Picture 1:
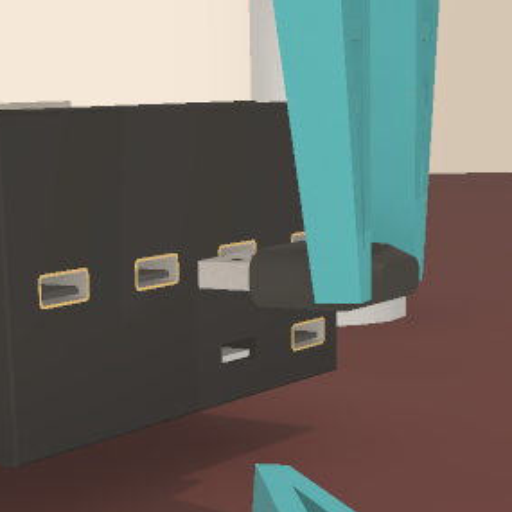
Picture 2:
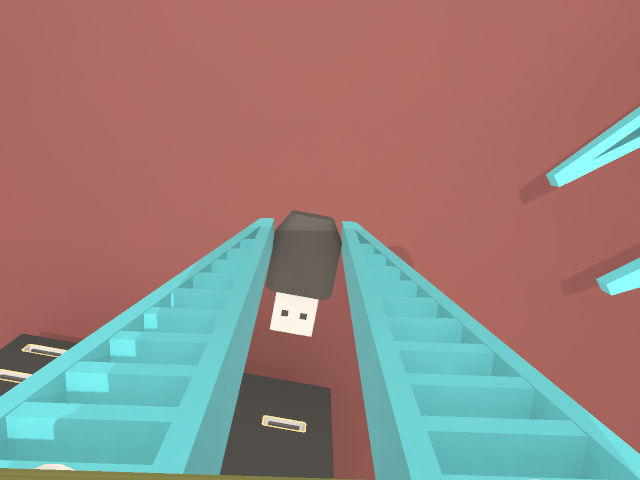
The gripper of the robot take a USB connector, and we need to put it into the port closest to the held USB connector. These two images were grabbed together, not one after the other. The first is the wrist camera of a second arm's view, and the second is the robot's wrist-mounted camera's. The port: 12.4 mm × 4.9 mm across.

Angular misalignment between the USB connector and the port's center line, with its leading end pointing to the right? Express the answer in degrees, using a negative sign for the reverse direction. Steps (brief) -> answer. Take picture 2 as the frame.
Leading end at (290, 330)
30 mm back along its center line: (310, 229)
If it were straight, that would be at (310, 229)
The difference has a component of 0.0 px to the left
At about 3.63 px/mm, that's 0.0 / 3.63 = 0.0 mm
Its tail end leans asin(0.0 / 30) = 0° that way
Answer: 0

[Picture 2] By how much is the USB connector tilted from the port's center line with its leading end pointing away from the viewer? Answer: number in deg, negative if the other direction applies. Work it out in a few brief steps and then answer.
Leading end at (290, 330)
30 mm back along its center line: (310, 229)
If it were straight, that would be at (310, 229)
The difference has a component of 0.0 px toward the viewer
At about 0.71 px/mm, that's 0.0 / 0.71 = 0.0 mm
Its tail end leans asin(0.0 / 30) = 0° that way
Answer: 0

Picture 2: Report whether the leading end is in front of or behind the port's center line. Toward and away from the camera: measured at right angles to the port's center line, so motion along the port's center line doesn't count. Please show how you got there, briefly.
Picture 2: leading end at (290, 330), port at (284, 423)
Picture 1: leading end at (218, 270), port at (64, 288)
Let g be the gap along the axis, d the offset away from picture 2's camera, and s the offset to the right in picture 2
s ≈ -3.3 mm
In picture 2 it looks 25.2 mm out along the axis: 0.87 g + 0.49 d + 0.01 s = 25.2
In picture 1 it looks -4.6 mm across the axis (down is positive): 0.99 d + 0.13 s = -4.6
Solving: g = 31.4 mm, d = -4.2 mm
Answer: in front

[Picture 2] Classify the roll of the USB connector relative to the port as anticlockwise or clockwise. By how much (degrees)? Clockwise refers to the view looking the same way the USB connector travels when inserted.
anticlockwise, 1°
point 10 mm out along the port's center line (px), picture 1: (107, 290)
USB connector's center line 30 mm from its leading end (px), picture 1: (377, 277)
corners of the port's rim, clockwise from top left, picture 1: (40, 278), (86, 270), (87, 297), (41, 306)
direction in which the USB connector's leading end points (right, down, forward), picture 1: [-0.78, -0.14, 0.61]
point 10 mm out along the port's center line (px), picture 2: (290, 394)
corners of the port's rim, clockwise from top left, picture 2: (264, 416), (304, 423), (304, 431), (263, 424)
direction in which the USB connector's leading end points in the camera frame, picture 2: [-0.19, 0.96, 0.21]
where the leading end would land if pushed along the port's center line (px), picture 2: (271, 428)
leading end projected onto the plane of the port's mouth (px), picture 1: (75, 263)
